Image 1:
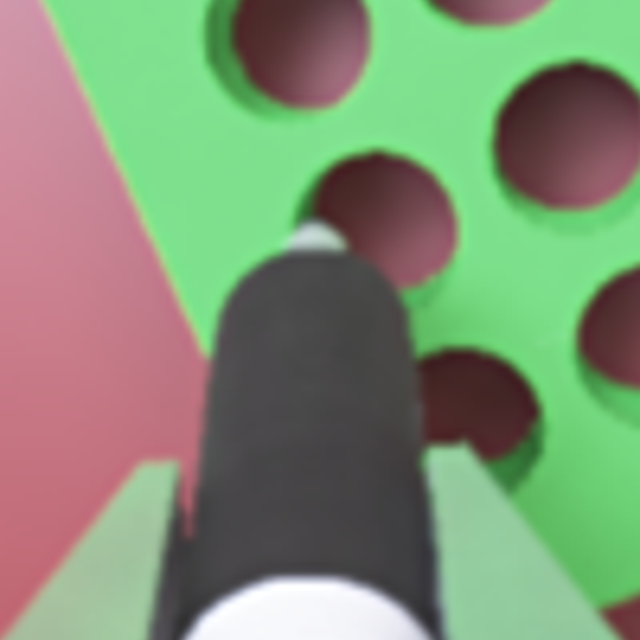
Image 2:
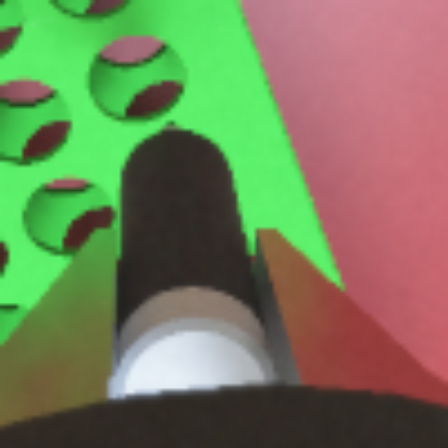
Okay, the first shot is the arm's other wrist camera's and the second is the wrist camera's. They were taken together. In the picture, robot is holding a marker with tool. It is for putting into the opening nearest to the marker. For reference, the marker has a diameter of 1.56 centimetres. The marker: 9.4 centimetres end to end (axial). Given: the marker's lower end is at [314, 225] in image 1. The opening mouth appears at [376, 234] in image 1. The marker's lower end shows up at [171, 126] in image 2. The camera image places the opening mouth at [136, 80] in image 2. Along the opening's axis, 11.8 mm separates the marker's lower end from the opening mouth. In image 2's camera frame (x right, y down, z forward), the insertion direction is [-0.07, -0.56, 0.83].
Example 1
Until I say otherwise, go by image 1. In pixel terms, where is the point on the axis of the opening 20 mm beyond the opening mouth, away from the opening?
[360, 257]
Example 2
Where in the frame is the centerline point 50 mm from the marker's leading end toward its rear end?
[311, 449]
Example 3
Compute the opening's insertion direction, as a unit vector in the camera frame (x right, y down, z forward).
[0.09, -0.21, 0.97]
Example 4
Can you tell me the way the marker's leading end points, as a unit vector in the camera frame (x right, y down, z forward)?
[0.00, -0.42, 0.91]
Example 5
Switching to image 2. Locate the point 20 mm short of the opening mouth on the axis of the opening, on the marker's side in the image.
[146, 140]
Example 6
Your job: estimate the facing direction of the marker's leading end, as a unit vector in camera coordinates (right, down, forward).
[0.00, -0.36, 0.93]
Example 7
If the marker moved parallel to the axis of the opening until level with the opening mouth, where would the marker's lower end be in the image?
[164, 91]
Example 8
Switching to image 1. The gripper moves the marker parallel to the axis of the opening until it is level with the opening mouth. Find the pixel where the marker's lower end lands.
[326, 213]
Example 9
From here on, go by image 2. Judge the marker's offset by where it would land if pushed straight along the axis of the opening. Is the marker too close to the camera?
No.
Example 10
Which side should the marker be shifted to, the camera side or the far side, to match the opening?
The camera side, 3 mm.
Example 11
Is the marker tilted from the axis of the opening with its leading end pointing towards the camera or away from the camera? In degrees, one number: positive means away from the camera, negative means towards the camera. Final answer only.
+13
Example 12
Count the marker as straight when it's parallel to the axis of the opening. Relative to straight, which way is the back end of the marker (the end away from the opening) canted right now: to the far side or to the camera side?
Camera side
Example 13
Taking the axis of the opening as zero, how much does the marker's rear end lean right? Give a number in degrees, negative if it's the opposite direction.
-2
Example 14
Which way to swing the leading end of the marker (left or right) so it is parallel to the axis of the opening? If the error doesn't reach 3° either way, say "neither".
neither
